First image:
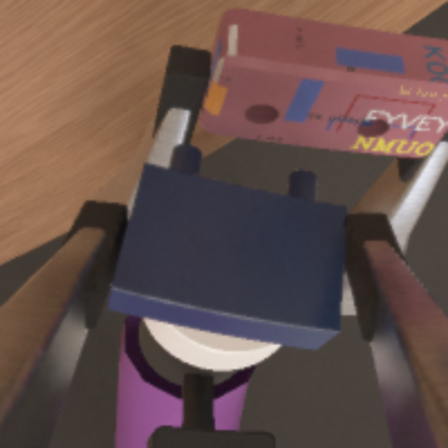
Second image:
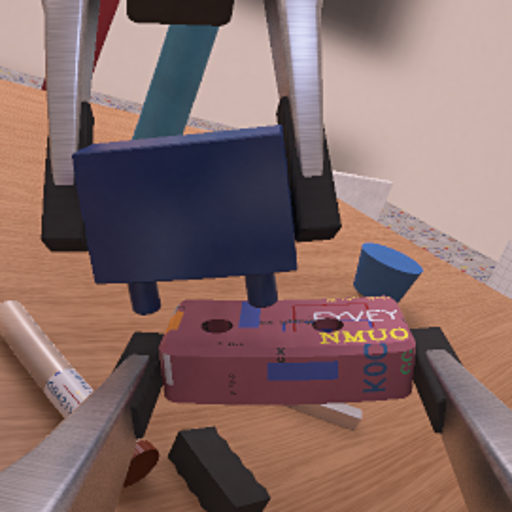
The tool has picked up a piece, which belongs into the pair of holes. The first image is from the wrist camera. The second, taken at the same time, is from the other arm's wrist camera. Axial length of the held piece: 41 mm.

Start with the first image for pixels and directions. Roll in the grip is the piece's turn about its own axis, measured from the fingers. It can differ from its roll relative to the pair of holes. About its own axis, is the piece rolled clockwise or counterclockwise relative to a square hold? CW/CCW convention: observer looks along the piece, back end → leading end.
Clockwise

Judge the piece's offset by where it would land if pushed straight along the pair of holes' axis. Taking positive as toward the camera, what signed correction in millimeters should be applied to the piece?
+3.8 mm

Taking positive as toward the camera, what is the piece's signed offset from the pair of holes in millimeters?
-3.8 mm

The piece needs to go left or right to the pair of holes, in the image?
Right

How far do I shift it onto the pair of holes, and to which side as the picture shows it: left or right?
17.3 mm to the right

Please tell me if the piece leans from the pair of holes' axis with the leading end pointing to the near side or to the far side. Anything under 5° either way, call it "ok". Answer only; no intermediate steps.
ok

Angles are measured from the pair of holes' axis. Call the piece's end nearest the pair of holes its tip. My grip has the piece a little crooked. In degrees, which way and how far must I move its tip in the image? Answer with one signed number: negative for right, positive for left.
5.3°

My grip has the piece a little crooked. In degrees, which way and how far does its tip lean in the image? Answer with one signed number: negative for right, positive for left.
-5.3°
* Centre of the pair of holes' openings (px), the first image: (318, 122)
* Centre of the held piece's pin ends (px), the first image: (246, 163)
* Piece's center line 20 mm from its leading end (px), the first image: (234, 238)
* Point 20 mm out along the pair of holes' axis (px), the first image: (321, 194)
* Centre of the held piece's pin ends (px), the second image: (204, 307)
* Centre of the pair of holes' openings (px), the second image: (272, 326)
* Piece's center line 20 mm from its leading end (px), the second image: (191, 228)
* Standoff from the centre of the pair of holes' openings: 9.3 mm
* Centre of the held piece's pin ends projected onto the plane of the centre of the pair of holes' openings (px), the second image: (206, 340)
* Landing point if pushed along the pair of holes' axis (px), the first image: (247, 131)

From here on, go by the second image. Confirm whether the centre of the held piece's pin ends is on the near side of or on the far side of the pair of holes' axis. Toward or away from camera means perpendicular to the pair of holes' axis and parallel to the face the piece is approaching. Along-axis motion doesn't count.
Near side

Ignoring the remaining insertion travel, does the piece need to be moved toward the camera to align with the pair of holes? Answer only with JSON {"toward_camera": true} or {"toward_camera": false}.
{"toward_camera": false}
